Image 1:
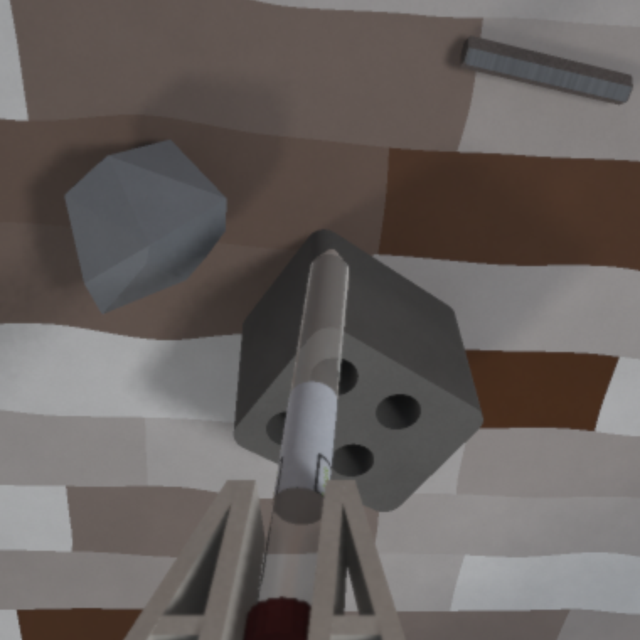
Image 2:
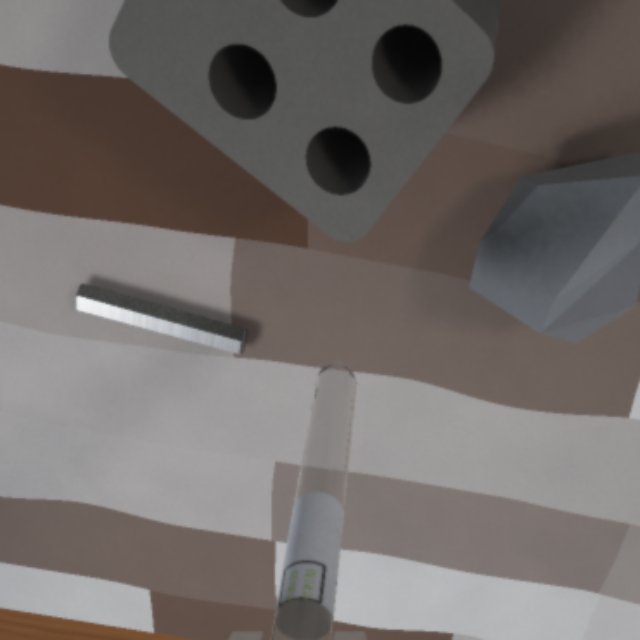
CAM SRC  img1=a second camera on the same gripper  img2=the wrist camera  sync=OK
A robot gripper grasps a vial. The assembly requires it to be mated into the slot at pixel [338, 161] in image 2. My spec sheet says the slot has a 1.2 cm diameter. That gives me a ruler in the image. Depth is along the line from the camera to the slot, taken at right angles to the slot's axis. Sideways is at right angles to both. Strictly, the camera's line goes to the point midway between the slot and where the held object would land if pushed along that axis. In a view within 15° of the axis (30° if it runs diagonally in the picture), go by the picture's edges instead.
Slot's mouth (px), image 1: (334,377)
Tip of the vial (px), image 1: (331,253)
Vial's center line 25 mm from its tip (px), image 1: (323,318)
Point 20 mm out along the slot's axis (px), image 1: (337,428)
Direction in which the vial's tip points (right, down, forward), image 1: [0.00, -0.65, 0.76]
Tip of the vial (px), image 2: (338,365)
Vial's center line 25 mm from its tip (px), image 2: (329,430)
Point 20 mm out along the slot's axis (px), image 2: (318,202)
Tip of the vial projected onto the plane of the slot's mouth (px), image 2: (343,350)
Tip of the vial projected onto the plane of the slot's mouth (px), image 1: (330,239)

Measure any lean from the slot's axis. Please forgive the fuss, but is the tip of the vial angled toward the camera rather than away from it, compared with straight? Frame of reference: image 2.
No

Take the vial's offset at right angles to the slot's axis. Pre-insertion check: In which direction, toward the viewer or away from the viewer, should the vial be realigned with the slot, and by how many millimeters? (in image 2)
Toward the viewer, 35.6 mm

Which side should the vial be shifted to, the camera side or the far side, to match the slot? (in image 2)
The camera side, 35.6 mm.
